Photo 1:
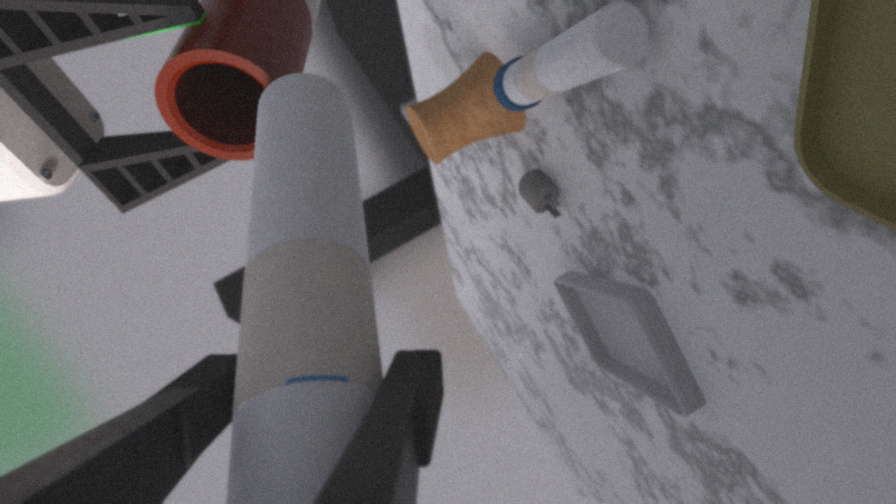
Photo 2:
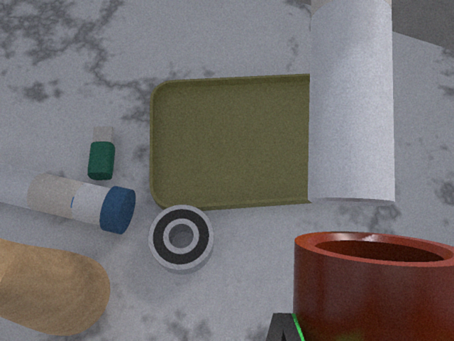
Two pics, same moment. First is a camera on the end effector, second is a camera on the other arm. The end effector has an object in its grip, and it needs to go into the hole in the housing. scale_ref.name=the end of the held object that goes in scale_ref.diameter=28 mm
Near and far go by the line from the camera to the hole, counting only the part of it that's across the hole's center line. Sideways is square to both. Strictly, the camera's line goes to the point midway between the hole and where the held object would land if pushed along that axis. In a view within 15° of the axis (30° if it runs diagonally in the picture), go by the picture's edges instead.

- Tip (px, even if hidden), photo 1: (305, 112)
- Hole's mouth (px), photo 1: (224, 109)
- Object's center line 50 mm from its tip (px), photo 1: (308, 225)
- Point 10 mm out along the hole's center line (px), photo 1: (217, 128)
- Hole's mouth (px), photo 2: (375, 245)
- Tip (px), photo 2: (349, 203)
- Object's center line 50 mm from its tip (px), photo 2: (349, 65)
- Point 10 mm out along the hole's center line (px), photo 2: (376, 206)
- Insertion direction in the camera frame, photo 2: [-0.02, 1.00, -0.01]
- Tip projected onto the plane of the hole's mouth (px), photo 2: (349, 227)
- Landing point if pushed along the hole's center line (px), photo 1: (309, 97)

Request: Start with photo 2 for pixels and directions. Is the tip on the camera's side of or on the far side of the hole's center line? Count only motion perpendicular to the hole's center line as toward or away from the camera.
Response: Far side

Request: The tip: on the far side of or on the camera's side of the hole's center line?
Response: Far side

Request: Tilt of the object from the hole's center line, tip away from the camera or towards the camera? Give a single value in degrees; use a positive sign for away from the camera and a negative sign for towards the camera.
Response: -8

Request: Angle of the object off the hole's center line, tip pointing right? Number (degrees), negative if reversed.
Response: 1
